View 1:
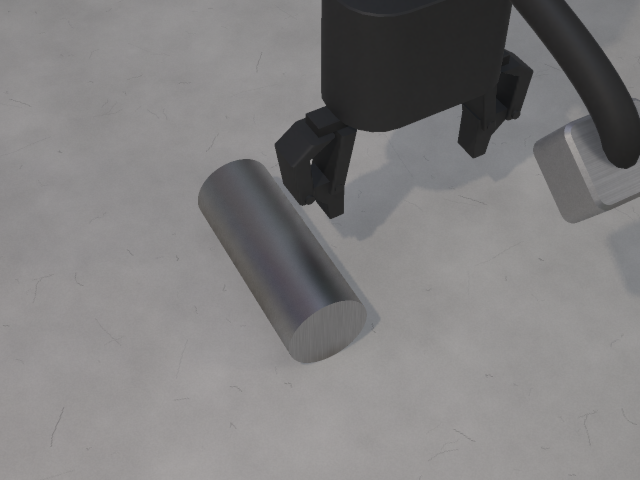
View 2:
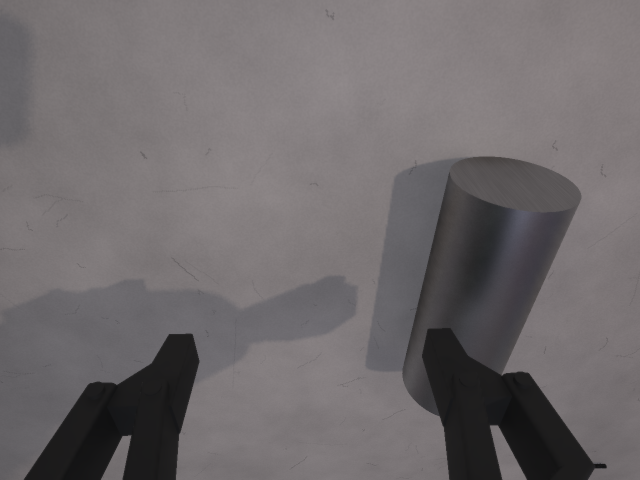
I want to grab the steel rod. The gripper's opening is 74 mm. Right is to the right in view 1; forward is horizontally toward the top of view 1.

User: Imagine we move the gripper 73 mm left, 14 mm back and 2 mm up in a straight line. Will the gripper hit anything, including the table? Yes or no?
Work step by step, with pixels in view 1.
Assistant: Path of the gripper's tip: (402, 176) to (249, 193)
Height above the table: 50 mm to 52 mm
Nothing is in the way.
Answer: No
